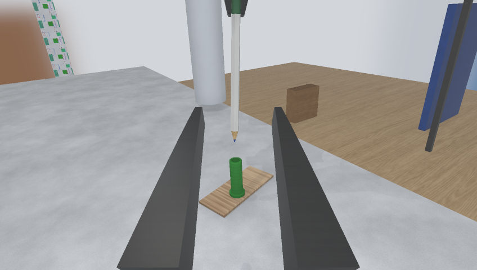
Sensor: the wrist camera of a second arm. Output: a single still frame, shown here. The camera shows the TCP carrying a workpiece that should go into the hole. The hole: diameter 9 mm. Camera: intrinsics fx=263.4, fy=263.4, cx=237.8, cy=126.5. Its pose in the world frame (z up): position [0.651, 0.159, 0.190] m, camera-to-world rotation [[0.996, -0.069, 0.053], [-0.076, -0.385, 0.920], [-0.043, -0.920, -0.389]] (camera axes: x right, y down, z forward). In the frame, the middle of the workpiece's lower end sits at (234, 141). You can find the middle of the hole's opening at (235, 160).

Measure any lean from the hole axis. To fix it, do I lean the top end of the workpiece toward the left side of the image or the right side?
Left side
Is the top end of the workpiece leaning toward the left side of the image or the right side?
Right side
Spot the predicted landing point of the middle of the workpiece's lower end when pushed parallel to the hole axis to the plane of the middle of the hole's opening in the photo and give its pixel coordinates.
(235, 161)
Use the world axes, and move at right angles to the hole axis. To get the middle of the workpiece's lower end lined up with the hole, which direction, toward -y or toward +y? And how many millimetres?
3.0 mm +y
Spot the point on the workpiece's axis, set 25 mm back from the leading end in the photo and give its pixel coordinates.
(234, 116)
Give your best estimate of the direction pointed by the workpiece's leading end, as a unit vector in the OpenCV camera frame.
[-0.01, 0.97, 0.24]
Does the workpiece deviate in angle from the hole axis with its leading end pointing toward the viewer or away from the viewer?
Toward
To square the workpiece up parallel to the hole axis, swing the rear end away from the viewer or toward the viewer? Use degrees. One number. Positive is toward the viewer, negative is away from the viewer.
9
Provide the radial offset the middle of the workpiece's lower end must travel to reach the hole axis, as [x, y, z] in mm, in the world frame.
[0.0, 3.0, 0.0]
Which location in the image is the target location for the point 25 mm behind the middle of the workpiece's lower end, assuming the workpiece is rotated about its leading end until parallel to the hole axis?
(233, 117)
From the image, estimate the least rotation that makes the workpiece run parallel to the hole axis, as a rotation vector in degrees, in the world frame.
[9, -4, 0]
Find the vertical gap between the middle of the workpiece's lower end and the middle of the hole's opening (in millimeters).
21.8
